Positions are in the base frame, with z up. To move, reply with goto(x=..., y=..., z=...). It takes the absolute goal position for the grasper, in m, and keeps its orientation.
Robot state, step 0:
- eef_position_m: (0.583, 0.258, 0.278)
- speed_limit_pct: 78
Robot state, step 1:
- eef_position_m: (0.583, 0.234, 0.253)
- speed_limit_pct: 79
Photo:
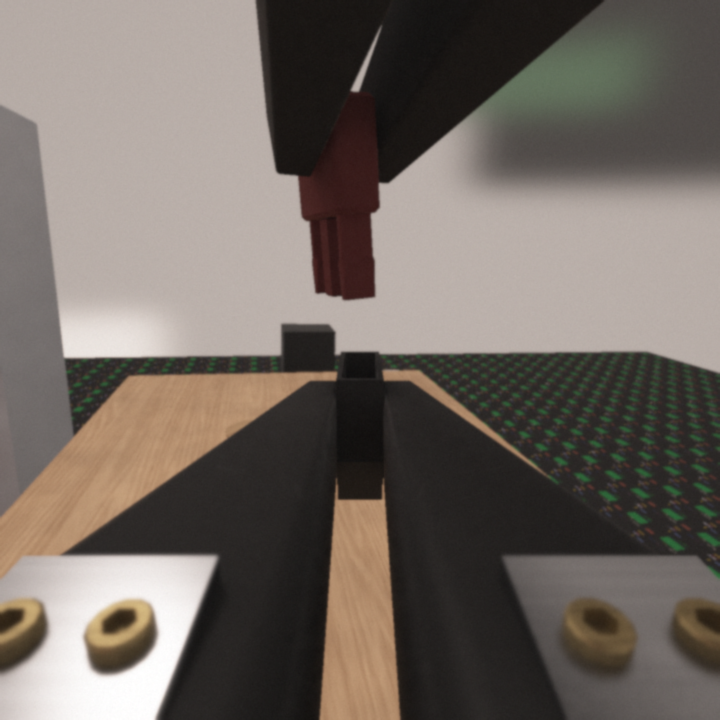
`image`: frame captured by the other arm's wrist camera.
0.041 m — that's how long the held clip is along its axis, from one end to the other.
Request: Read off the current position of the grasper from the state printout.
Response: (0.583, 0.234, 0.253)
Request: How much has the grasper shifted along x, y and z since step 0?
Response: (0.000, -0.024, -0.025)
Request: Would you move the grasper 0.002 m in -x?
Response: goto(x=0.581, y=0.234, z=0.253)
